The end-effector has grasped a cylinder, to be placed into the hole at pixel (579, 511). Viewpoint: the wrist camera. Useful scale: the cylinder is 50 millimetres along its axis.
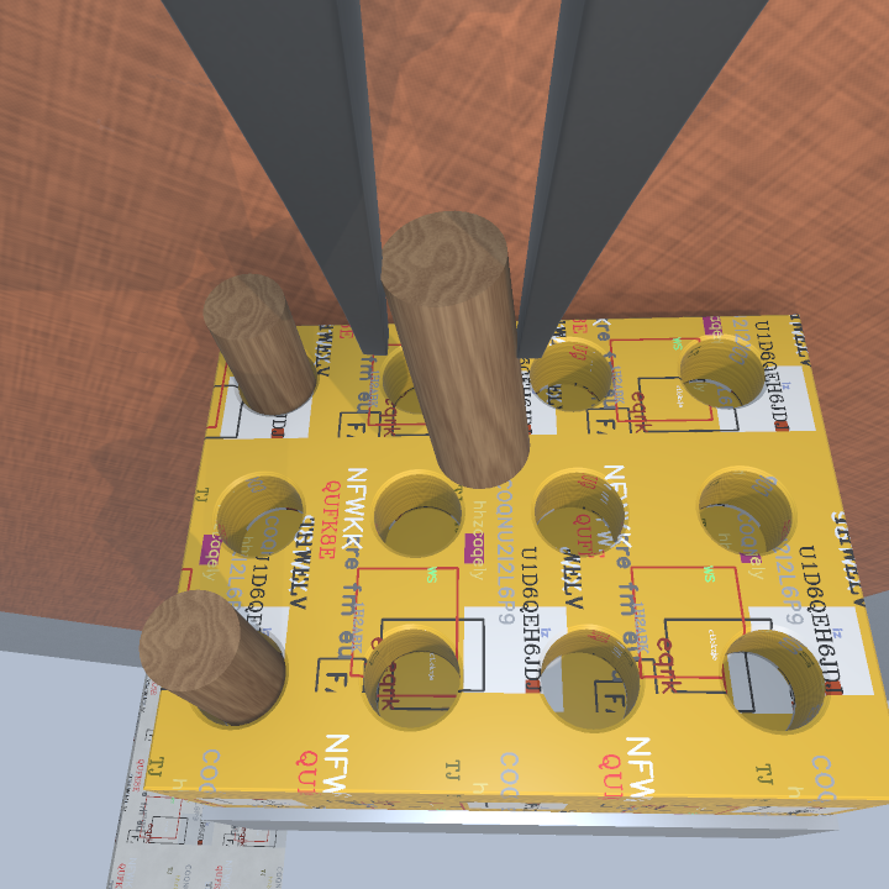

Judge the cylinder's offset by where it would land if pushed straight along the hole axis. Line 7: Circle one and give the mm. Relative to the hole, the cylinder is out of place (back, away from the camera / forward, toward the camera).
Forward, toward the camera, 2.8 mm

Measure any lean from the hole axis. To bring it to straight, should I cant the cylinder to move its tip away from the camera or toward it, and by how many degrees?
Tip away from the camera, 3.3°

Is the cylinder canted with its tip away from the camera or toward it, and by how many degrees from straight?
Tip toward the camera, 3.3°

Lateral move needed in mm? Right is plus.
20.7 mm

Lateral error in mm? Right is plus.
-20.7 mm

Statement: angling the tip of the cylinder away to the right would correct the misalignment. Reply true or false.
false
